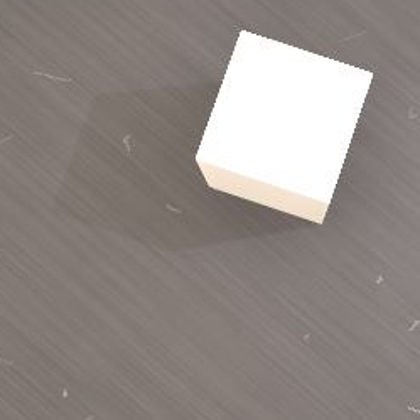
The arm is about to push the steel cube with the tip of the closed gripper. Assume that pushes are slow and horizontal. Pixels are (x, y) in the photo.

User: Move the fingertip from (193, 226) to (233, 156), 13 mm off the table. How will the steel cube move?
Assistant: It slides, and turns clockwise by about 20° (seen from above).
